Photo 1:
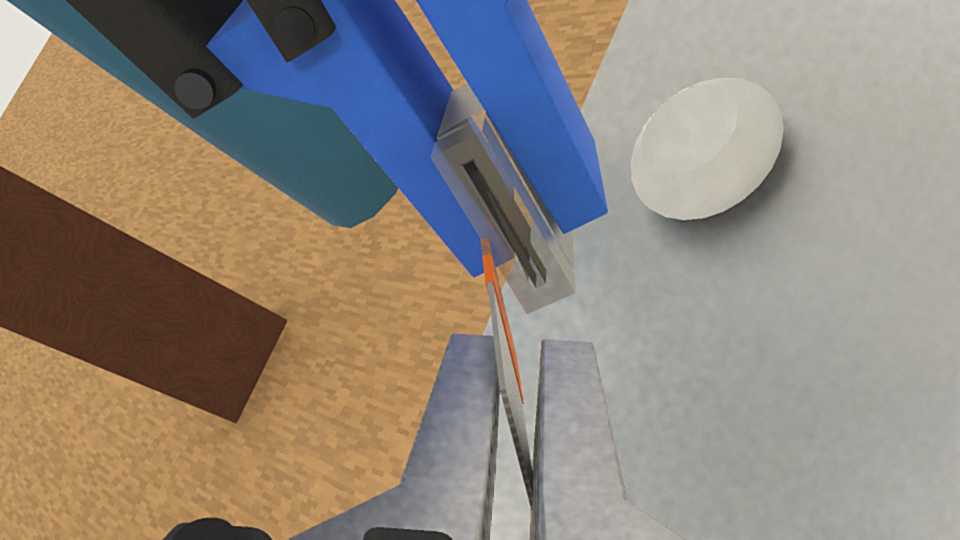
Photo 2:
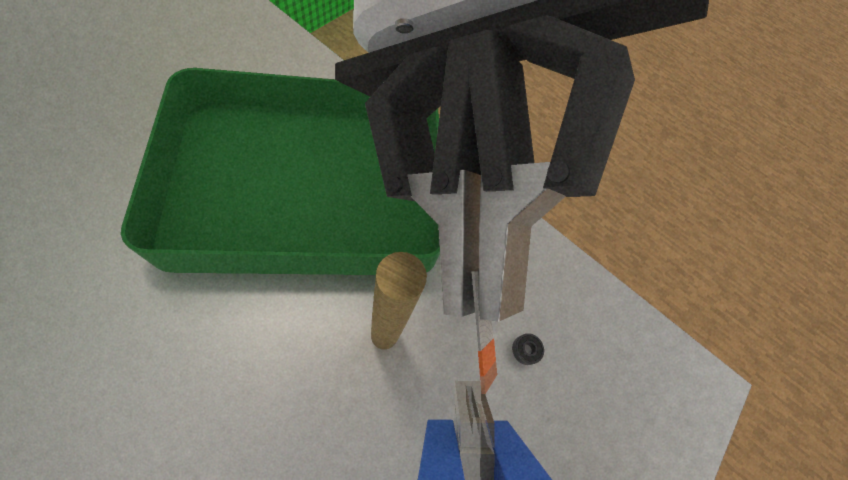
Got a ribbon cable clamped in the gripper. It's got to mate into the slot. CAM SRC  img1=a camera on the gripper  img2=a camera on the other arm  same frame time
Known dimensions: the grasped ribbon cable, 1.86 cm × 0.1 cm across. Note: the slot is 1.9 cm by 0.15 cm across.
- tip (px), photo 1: (499, 299)
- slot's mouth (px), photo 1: (505, 227)
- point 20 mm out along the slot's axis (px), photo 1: (496, 313)
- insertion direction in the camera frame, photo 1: [0.07, -0.50, 0.86]
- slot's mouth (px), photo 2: (472, 399)
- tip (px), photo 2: (490, 383)
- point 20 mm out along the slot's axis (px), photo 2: (473, 314)
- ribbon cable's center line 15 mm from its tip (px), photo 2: (484, 324)
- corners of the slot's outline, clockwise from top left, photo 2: (466, 384), (471, 384), (479, 416), (472, 416)
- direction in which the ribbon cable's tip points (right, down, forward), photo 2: [0.07, 0.99, -0.12]
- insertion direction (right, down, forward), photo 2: [-0.01, 1.00, -0.02]
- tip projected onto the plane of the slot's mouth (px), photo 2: (490, 386)
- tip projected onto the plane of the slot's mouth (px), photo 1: (499, 296)
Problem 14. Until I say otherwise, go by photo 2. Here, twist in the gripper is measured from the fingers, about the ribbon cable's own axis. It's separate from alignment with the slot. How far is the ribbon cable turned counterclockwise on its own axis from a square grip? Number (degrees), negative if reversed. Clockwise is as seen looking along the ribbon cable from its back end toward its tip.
13
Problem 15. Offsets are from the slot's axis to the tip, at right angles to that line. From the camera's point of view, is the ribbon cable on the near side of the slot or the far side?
The far side.
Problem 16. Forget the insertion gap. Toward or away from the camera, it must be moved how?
Toward the camera
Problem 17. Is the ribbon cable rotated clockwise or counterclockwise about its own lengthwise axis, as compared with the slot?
clockwise
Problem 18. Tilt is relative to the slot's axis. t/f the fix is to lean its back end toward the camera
true
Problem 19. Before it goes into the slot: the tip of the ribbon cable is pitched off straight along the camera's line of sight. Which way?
Toward the lens
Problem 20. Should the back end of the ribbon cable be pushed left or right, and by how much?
Right, 6°
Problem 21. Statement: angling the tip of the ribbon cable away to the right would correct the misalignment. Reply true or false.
false
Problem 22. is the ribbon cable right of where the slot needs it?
yes
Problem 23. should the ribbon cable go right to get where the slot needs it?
no
